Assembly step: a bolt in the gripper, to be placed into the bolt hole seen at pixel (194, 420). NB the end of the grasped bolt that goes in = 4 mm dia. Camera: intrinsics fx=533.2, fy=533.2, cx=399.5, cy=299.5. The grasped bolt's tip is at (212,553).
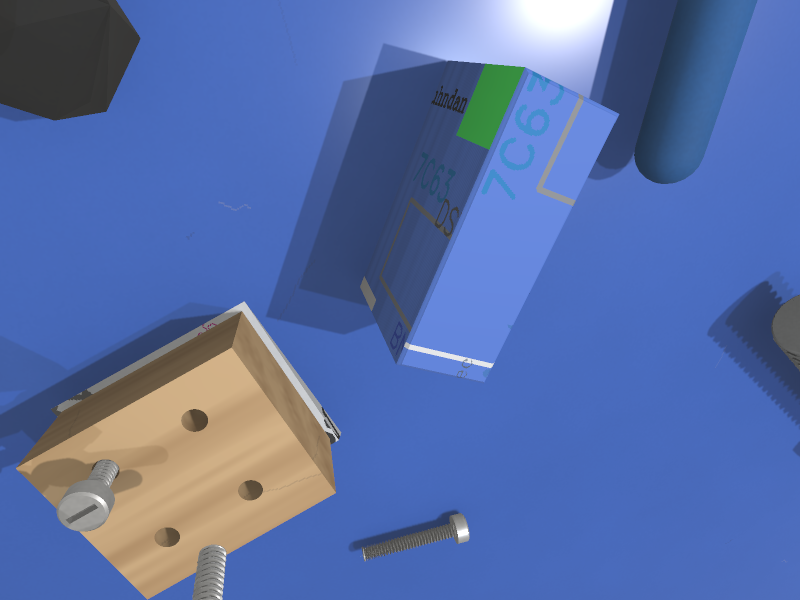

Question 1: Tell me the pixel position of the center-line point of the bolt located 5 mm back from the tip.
(209,583)

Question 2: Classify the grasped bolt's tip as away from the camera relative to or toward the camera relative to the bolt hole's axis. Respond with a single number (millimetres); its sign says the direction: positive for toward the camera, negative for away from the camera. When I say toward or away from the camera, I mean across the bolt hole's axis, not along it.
-7

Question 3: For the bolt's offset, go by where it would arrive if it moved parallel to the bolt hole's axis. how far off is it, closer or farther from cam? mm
farther, 7 mm

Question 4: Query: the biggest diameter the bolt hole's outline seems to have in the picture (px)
27 px

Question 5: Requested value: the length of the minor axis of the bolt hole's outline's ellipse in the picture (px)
22 px

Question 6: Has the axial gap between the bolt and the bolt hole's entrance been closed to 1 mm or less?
no

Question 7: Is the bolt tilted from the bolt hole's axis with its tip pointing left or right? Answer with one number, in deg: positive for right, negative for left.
-4

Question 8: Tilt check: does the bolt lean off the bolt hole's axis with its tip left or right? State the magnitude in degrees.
left, 4°

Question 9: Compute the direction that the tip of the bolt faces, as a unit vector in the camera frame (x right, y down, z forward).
[-0.21, -0.42, 0.88]

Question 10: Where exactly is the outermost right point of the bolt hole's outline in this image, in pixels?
(207,422)

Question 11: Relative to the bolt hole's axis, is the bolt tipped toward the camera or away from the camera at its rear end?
away

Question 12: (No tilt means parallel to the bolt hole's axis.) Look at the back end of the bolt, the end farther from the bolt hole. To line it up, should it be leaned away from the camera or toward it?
Toward it
